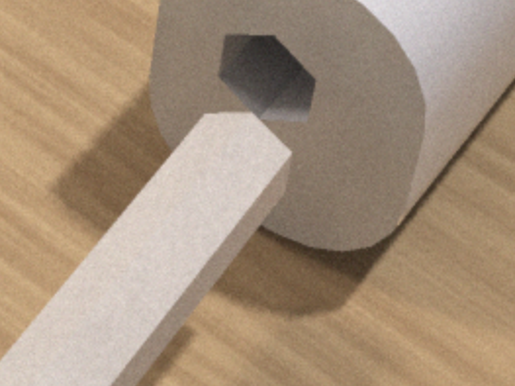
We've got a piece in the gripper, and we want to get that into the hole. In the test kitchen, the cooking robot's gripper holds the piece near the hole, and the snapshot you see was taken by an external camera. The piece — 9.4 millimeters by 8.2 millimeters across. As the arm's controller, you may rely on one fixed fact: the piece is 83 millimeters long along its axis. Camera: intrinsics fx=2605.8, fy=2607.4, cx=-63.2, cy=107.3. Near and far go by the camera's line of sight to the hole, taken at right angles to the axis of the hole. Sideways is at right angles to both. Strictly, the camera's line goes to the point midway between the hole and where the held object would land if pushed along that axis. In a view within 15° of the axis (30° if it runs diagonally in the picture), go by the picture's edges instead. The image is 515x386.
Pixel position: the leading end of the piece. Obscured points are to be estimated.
(245, 152)
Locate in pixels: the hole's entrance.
(266, 78)
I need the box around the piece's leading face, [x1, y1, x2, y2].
[200, 112, 291, 192]
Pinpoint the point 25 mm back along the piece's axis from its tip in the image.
(94, 340)
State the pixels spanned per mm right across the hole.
11.7
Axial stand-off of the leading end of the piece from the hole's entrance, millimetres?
8.6 mm
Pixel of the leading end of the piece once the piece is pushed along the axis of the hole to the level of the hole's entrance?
(296, 94)
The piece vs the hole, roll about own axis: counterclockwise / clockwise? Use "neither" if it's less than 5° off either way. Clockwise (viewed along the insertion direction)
neither
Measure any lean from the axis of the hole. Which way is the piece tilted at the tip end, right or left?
Left
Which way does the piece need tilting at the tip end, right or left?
Right
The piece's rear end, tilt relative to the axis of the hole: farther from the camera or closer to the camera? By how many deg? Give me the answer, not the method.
closer, 2°
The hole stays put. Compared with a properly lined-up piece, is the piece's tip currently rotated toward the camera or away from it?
The tip is rotated 2° away from the camera.
